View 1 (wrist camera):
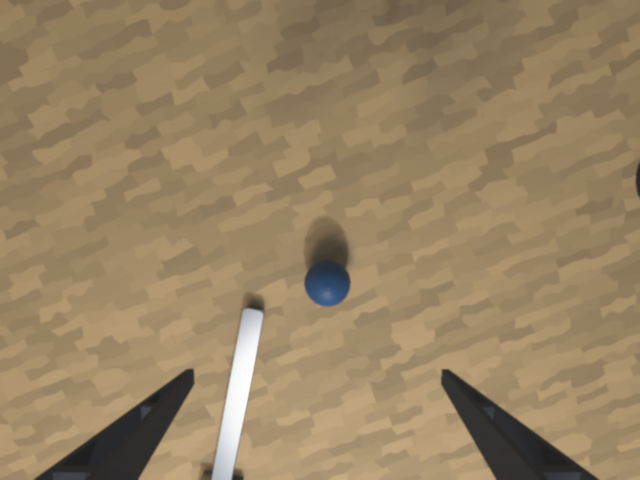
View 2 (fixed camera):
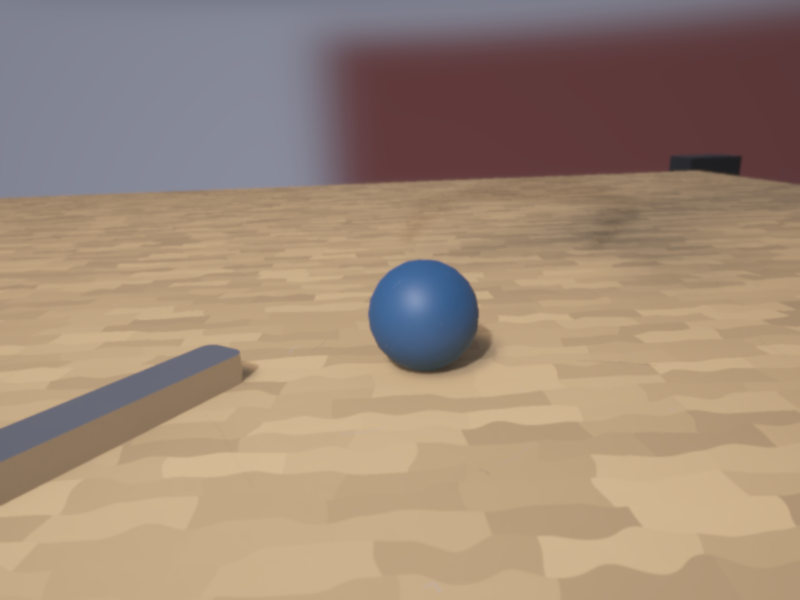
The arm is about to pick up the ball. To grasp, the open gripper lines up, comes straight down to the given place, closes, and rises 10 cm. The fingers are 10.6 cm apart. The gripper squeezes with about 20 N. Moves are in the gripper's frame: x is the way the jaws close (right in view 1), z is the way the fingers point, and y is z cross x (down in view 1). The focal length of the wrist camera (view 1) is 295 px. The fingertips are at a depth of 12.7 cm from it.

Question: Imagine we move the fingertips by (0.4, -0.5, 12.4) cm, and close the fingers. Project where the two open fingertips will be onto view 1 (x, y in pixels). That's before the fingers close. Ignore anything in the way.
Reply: (260, 285) and (385, 285)

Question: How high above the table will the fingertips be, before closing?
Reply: 3.5 cm

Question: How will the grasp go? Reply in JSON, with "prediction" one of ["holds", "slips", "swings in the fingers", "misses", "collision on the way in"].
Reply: {"prediction": "slips"}

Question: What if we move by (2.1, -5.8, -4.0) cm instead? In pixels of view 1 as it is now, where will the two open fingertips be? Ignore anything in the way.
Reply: (197, 260) and (589, 261)

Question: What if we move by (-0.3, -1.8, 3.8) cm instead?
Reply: (215, 305) and (408, 306)
